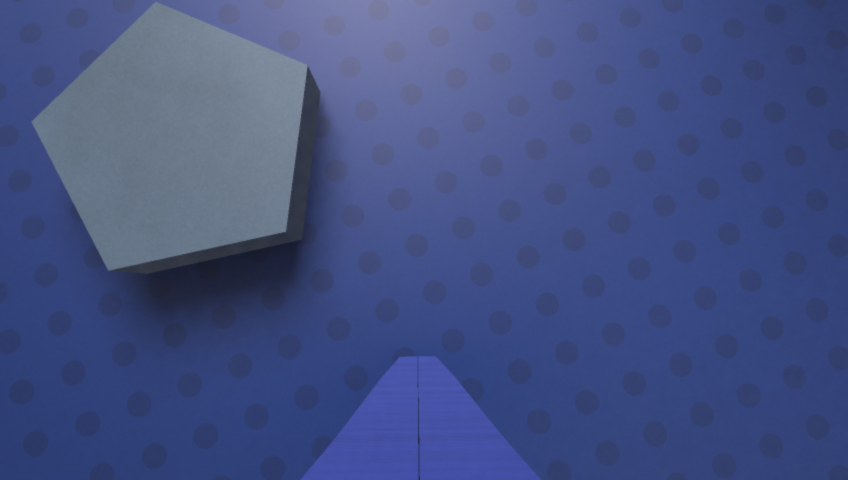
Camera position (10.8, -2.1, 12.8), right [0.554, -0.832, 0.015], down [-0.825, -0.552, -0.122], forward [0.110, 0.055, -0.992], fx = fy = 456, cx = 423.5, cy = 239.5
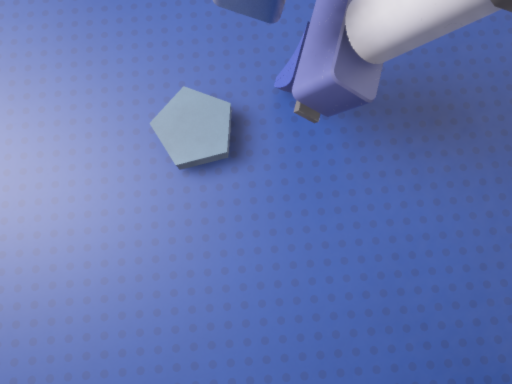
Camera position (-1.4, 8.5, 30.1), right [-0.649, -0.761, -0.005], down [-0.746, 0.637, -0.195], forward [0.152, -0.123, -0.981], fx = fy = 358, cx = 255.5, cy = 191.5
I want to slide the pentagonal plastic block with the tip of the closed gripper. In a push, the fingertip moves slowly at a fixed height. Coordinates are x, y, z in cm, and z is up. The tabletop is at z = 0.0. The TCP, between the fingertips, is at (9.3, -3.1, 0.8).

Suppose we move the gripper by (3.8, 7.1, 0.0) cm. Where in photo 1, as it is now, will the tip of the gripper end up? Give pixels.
(279, 99)

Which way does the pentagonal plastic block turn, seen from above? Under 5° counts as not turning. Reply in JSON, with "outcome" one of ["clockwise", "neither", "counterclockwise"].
{"outcome": "counterclockwise"}
